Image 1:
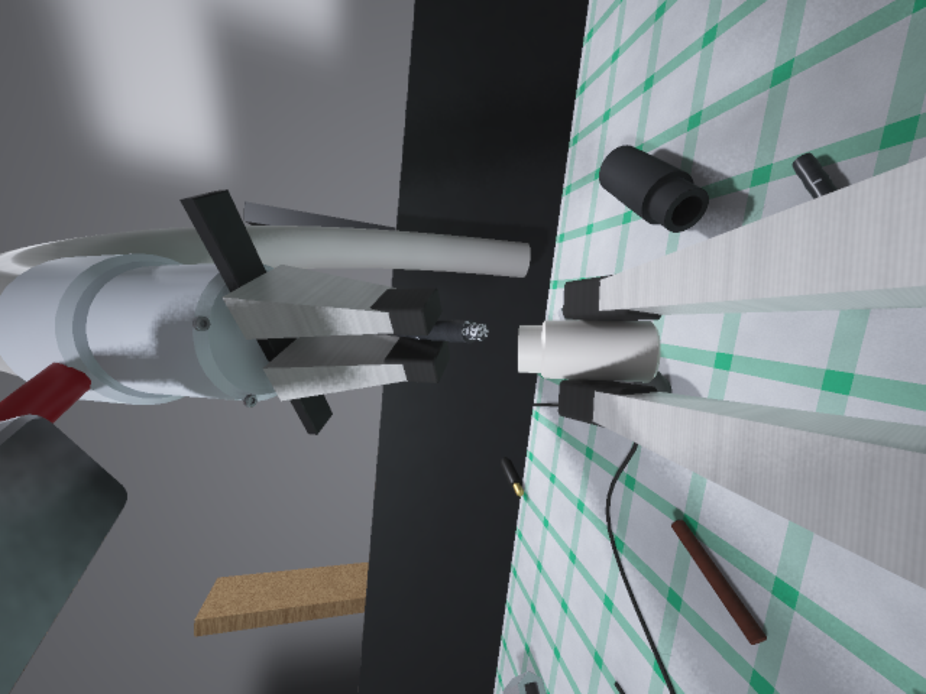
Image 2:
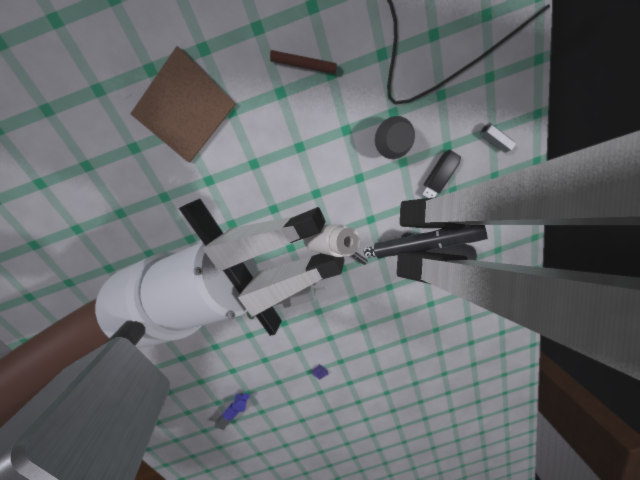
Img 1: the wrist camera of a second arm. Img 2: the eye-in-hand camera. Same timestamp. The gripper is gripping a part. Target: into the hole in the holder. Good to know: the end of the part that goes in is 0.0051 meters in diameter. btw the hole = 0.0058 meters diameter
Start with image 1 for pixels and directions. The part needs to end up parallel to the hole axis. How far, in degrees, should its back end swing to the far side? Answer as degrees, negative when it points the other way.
-33
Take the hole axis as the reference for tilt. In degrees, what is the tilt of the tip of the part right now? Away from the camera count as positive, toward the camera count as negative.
-33°
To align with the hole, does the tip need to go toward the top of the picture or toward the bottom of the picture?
Down
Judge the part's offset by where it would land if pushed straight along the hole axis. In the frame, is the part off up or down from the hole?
up
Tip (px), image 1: (483, 332)
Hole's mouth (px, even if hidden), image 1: (519, 348)
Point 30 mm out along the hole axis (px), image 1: (426, 346)
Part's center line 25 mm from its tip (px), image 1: (432, 330)
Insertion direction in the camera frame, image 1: [0.98, 0.02, -0.21]
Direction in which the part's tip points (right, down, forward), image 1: [0.70, 0.07, -0.71]
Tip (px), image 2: (365, 252)
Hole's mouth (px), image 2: (348, 241)
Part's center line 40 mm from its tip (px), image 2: (462, 234)
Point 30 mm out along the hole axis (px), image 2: (392, 247)
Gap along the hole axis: 11.2 mm
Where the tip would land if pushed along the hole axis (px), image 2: (351, 250)
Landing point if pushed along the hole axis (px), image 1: (519, 332)
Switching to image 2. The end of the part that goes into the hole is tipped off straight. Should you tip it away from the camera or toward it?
away
